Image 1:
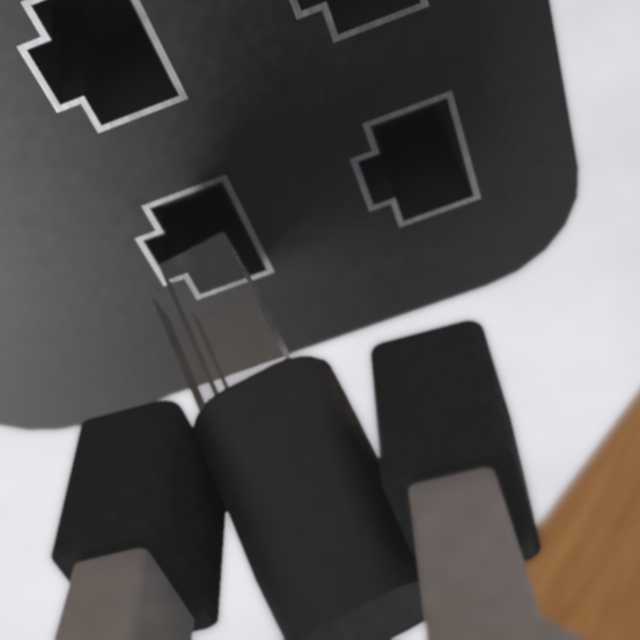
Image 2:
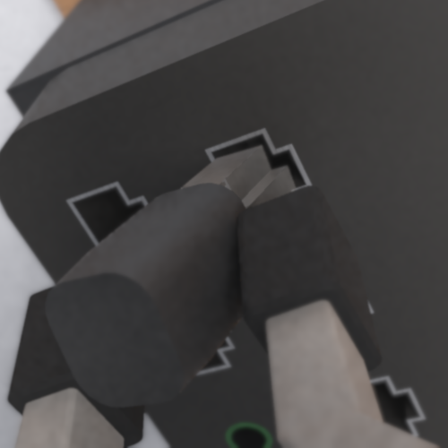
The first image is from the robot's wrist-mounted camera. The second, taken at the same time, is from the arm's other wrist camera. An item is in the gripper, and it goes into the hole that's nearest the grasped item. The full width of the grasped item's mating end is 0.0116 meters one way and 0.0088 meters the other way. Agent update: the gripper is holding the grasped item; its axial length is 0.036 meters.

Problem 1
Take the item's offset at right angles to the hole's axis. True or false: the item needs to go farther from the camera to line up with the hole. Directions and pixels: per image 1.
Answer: False

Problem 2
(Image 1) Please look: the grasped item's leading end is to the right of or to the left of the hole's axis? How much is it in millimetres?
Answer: 0.5 mm left

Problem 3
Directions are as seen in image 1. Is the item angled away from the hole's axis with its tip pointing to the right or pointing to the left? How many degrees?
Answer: 14 deg left

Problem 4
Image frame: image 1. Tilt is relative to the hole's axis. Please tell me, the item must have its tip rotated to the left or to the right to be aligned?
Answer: To the right.

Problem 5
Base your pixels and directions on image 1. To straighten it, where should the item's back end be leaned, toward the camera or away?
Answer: It should be leaned toward the camera.

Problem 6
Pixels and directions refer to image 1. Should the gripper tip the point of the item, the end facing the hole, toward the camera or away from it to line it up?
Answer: Away from it

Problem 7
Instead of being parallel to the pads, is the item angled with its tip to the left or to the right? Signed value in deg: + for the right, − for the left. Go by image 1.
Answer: -16
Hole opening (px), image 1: (210, 240)
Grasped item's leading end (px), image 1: (210, 277)
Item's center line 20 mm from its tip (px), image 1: (291, 454)
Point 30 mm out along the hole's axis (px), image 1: (247, 491)
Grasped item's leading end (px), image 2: (255, 193)
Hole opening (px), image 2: (256, 181)
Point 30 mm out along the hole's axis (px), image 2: (227, 338)
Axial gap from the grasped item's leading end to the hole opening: 4.4 mm
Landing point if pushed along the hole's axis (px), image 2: (259, 175)
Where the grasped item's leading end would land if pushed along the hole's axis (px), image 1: (206, 247)
